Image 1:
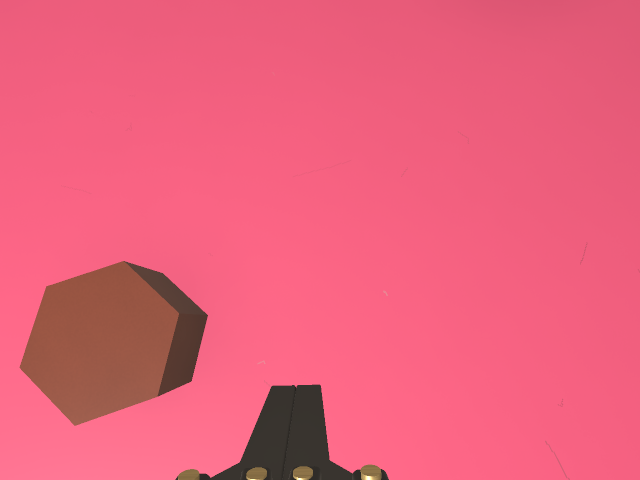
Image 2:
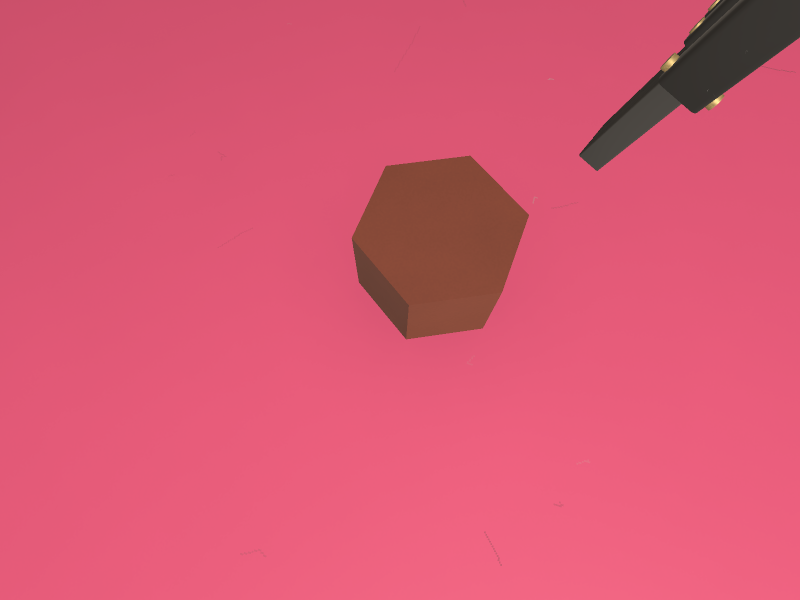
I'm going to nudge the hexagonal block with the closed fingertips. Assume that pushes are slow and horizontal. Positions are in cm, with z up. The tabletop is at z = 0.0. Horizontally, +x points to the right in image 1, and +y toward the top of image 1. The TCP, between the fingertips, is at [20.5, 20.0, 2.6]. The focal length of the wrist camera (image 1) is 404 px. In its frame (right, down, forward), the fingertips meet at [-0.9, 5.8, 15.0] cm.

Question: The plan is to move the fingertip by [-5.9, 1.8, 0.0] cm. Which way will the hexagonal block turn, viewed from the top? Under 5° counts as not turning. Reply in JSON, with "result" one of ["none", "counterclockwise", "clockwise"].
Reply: {"result": "none"}

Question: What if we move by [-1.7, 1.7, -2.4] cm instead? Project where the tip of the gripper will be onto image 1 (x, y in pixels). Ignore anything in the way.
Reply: [261, 346]

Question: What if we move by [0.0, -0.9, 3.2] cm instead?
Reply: [289, 451]
